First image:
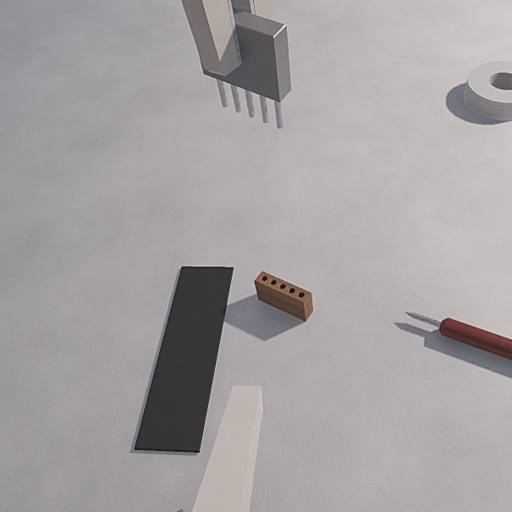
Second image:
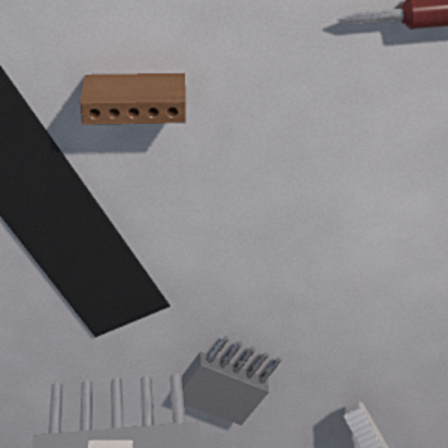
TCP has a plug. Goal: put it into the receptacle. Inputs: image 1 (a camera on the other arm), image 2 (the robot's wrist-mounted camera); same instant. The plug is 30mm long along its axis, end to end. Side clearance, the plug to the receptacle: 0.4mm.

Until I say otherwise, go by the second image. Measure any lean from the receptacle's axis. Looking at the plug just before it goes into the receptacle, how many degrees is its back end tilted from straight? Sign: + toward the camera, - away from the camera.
-3.3°
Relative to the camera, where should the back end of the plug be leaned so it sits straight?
Toward the camera
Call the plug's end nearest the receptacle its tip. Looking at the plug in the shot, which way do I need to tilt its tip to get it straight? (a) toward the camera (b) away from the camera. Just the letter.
b
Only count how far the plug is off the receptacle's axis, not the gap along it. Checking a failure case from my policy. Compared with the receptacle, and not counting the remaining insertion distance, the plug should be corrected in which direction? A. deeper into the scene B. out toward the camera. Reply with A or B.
B
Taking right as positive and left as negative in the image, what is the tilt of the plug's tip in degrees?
-4.1°
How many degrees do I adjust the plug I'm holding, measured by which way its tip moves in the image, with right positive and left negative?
4.1°
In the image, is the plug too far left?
No
